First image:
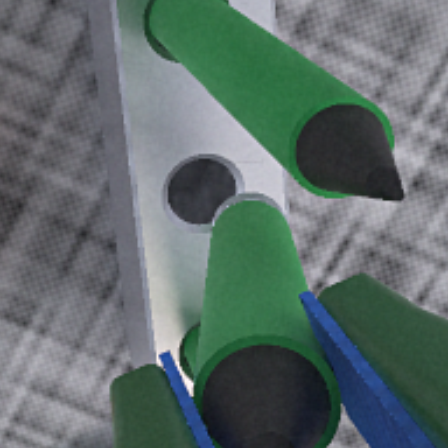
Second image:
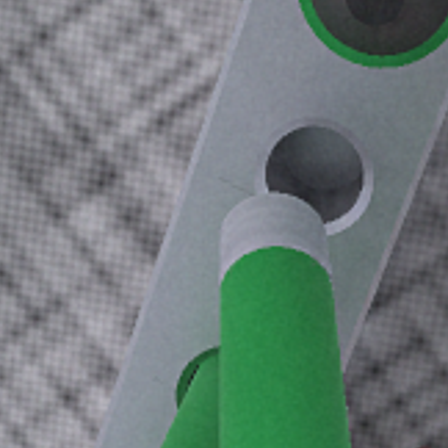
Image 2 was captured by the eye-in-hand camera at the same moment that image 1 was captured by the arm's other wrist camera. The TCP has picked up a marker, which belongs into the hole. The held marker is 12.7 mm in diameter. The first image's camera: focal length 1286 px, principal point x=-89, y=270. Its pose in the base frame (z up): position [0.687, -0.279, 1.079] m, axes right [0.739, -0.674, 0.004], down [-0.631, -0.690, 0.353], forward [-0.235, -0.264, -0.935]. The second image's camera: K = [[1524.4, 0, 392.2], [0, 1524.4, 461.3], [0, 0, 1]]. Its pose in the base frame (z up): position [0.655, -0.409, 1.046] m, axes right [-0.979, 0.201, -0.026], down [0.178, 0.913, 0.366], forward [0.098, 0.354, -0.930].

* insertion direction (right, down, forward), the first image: [0.00, -0.35, 0.94]
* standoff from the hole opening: 28.5 mm

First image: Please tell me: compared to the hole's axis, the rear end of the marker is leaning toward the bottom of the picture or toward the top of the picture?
up

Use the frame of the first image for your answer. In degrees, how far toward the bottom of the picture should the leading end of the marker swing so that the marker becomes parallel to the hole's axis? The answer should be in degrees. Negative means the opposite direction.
-10
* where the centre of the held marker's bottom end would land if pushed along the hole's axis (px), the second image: x=293, y=188
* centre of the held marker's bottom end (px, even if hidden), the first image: x=249, y=227
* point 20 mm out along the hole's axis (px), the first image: x=227, y=227
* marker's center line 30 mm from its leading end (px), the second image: x=281, y=380

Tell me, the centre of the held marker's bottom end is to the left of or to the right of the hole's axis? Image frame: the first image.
right

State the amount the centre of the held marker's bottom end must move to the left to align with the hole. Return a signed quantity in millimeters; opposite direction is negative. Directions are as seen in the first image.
1.6
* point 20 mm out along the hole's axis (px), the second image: x=301, y=209
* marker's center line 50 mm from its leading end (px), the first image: x=254, y=277
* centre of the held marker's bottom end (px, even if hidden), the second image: x=272, y=236
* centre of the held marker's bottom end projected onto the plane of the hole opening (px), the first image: x=212, y=180

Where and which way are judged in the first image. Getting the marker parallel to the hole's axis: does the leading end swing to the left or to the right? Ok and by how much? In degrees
left, 14°

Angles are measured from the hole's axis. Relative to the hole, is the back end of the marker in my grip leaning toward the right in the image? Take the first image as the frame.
No
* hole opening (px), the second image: x=313, y=177

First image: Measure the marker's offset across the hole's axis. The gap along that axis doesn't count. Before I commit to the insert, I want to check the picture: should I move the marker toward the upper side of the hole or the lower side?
Move it toward the lower side in the picture.
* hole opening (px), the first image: x=203, y=194

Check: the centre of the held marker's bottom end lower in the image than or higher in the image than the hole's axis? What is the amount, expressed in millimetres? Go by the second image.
lower, 1.5 mm

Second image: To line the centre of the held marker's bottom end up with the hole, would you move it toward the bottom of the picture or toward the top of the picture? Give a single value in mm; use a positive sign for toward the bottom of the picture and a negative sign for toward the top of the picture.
-1.5
